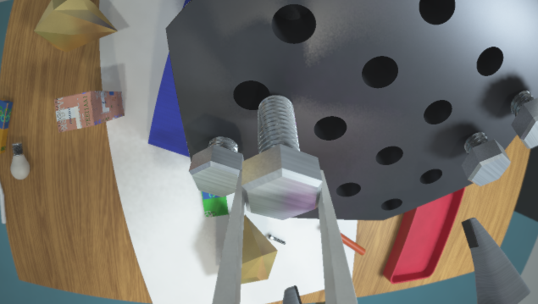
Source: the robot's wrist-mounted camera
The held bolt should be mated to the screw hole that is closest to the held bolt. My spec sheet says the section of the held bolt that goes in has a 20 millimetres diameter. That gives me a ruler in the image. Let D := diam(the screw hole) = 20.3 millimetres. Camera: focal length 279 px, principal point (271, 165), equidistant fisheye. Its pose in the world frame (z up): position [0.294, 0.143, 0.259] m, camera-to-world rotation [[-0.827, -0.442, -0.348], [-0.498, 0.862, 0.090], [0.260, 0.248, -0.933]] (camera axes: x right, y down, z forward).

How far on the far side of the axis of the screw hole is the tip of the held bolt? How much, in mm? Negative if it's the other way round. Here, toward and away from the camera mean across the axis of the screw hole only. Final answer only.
6
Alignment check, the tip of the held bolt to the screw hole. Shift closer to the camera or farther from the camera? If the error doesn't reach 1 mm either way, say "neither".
Closer
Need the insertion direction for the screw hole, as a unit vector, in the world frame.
[0.10, -0.63, -0.77]
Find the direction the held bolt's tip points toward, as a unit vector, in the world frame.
[0.13, -0.57, -0.81]
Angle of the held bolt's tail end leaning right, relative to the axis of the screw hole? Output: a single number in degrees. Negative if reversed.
3.5
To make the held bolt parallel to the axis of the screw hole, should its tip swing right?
Yes
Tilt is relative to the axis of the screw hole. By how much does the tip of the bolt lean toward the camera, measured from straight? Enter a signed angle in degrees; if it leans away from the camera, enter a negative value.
-2.6°
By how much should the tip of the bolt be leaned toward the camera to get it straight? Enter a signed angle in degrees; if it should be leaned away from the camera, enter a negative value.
2.6°
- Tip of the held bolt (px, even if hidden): (275, 108)
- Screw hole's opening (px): (251, 95)
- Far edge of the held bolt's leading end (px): (274, 121)
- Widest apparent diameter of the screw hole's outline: 37 px
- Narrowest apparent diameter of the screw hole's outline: 29 px
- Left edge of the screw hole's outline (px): (233, 94)
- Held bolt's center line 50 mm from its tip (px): (281, 179)
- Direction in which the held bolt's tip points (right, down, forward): [-0.04, -0.75, 0.66]
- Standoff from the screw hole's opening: 2 mm
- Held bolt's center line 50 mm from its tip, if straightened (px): (273, 182)
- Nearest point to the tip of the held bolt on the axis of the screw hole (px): (251, 98)
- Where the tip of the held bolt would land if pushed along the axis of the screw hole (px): (275, 106)
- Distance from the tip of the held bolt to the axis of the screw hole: 15 mm
